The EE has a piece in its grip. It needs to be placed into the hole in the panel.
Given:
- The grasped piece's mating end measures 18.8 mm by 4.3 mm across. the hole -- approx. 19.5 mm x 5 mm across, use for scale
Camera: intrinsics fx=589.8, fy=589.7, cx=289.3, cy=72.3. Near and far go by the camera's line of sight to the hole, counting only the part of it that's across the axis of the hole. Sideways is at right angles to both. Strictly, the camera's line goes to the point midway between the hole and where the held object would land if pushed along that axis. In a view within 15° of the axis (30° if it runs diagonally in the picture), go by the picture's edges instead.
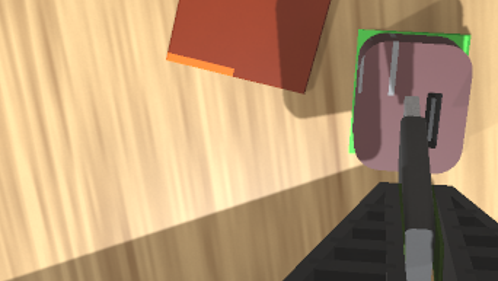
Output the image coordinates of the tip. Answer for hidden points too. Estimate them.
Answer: (410, 119)
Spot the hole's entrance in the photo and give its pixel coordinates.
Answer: (431, 120)
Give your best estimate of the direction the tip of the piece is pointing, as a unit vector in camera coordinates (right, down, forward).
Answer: [0.13, -0.57, 0.81]
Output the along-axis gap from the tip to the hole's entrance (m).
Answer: 0.0138 m
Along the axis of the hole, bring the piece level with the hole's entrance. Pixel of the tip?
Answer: (404, 106)
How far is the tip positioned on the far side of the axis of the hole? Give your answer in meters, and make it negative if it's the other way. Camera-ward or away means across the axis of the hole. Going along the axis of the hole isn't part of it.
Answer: -0.0084
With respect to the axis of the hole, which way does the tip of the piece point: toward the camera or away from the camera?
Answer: toward
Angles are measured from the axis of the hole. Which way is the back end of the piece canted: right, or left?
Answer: It's canted left.
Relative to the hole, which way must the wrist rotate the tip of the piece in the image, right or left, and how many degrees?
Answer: Left, 12 degrees
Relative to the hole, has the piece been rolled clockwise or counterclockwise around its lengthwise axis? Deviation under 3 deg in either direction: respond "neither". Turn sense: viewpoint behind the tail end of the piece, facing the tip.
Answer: counterclockwise
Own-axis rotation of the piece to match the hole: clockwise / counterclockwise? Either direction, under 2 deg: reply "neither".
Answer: clockwise
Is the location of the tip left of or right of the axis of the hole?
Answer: left
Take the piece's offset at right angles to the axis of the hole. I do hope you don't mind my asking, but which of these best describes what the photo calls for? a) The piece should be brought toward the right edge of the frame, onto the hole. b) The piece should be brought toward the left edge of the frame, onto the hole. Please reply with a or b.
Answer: a
